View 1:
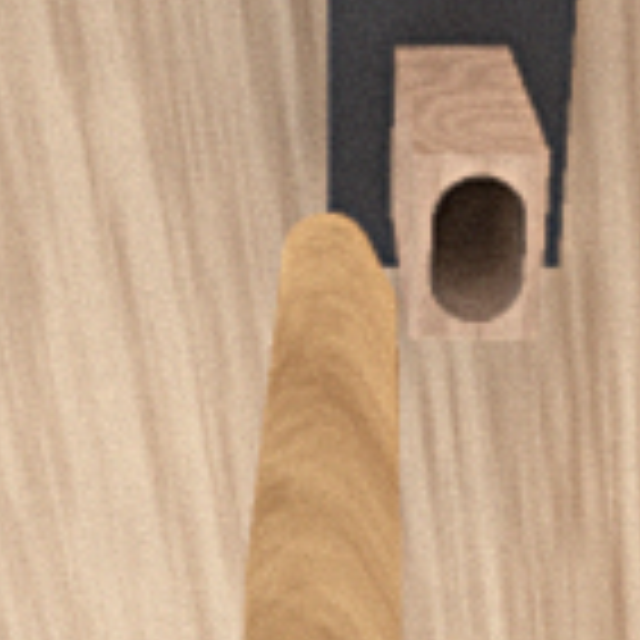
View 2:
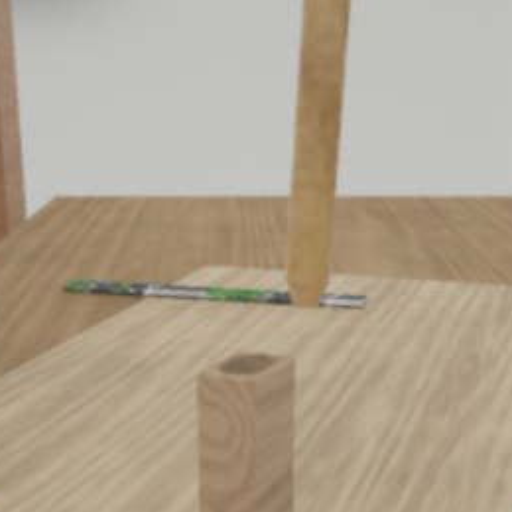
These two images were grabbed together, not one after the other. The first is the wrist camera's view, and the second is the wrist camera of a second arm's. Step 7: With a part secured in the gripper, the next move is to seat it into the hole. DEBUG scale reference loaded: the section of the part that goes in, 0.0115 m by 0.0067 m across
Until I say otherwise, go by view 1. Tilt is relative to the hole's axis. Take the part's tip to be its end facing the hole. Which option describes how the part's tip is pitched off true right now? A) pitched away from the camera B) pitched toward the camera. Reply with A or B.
B
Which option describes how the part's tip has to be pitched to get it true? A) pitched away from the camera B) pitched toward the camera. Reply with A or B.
A
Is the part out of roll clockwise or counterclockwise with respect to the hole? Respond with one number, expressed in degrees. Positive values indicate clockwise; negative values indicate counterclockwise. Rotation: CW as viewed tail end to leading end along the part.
-28
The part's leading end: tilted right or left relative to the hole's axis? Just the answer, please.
Right
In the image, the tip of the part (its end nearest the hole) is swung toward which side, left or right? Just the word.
right
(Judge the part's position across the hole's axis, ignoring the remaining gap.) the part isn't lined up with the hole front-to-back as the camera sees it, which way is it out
forward, toward the camera
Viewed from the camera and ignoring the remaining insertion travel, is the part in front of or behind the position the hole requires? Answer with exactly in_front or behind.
in_front
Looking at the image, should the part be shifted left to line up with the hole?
No
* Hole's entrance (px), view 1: (477, 250)
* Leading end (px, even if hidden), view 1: (341, 262)
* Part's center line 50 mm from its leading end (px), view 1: (325, 585)
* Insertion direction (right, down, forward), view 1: [0.00, -0.50, 0.86]
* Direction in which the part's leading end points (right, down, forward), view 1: [0.03, -0.55, 0.83]
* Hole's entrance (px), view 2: (247, 364)
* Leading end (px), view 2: (305, 304)
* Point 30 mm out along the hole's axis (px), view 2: (247, 188)
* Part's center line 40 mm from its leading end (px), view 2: (323, 43)
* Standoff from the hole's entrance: 12.6 mm
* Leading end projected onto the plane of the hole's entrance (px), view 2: (303, 377)
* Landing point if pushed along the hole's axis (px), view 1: (339, 214)
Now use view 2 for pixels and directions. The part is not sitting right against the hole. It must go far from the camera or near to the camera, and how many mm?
Far from the camera, by 7.6 mm.
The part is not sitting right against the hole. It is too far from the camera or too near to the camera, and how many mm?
Too near to the camera, by 7.6 mm.
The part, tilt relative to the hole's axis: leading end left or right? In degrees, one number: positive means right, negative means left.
-3
